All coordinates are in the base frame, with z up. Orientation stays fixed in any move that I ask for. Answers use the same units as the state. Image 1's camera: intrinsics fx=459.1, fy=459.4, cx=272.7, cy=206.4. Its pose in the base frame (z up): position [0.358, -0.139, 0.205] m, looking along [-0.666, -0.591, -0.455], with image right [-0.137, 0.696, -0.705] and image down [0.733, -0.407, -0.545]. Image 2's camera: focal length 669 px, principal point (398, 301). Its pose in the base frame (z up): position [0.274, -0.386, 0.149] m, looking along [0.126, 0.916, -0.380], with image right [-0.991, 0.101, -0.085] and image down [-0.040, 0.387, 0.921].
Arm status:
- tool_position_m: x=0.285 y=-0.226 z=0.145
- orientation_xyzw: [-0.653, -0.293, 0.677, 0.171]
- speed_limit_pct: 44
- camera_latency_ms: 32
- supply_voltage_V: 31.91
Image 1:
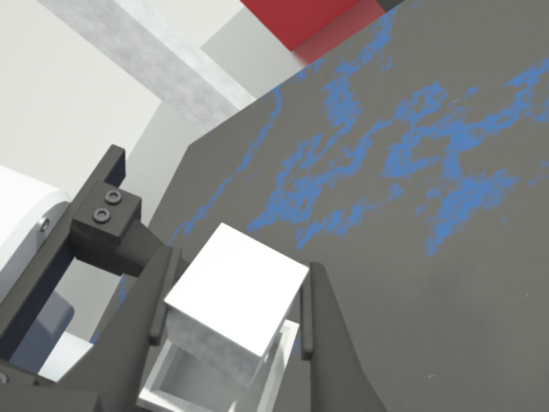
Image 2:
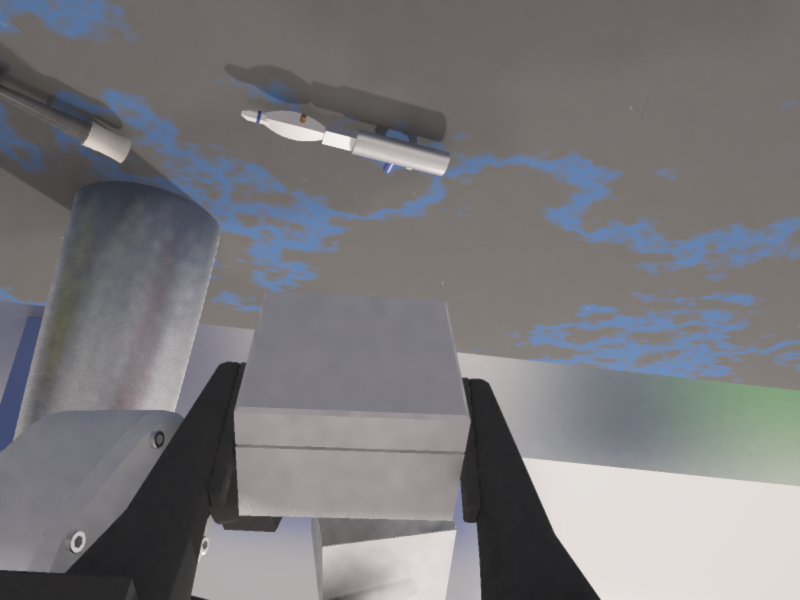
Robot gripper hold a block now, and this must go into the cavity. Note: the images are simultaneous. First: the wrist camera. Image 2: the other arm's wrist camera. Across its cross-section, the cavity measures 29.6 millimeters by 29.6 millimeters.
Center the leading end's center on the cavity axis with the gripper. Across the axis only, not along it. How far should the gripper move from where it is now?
x=0.007 y=-0.001 z=0.000

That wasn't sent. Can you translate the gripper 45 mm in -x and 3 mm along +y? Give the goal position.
x=0.240 y=-0.223 z=0.145

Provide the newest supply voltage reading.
31.91 V
